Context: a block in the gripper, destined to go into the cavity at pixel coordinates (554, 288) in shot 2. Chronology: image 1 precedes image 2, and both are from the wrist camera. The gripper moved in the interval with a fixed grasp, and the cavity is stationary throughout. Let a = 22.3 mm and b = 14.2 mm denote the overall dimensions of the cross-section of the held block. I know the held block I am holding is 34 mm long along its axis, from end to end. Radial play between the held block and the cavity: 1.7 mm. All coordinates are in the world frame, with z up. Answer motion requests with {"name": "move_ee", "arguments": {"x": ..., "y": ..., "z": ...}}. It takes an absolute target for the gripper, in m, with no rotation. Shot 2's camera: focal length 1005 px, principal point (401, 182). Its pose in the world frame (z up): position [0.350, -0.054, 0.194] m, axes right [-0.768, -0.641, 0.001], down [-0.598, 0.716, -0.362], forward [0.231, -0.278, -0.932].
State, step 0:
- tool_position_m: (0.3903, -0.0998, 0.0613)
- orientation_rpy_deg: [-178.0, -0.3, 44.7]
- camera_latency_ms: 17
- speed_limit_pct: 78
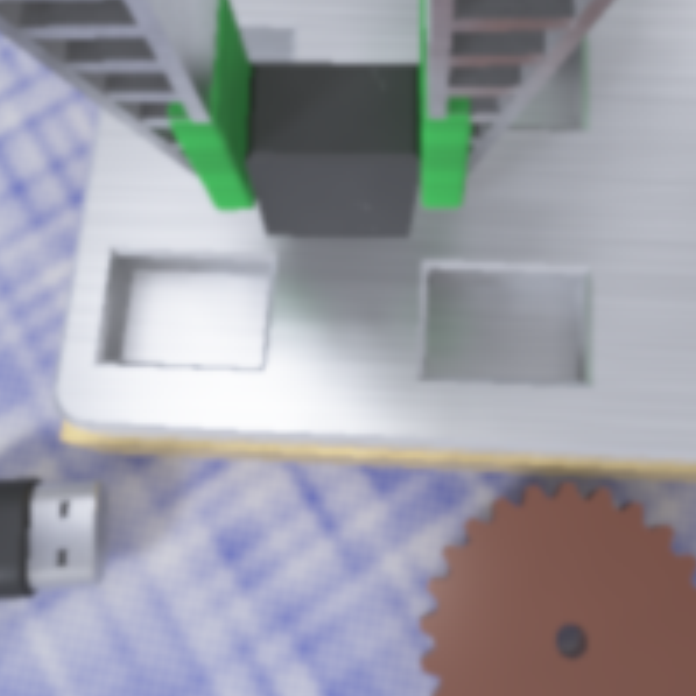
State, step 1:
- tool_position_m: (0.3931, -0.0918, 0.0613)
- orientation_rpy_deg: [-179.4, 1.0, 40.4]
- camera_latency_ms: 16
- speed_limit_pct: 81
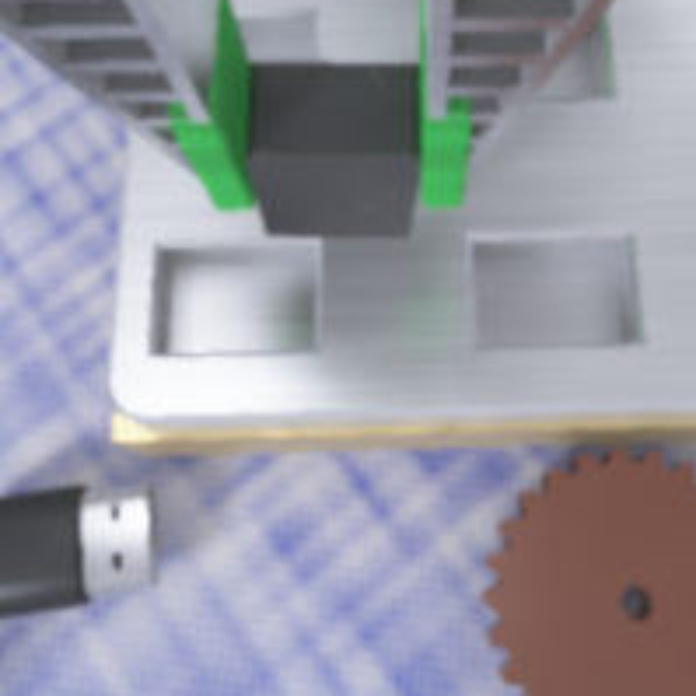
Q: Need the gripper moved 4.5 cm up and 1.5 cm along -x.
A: {"name": "move_ee", "arguments": {"x": 0.3781, "y": -0.0918, "z": 0.1063}}
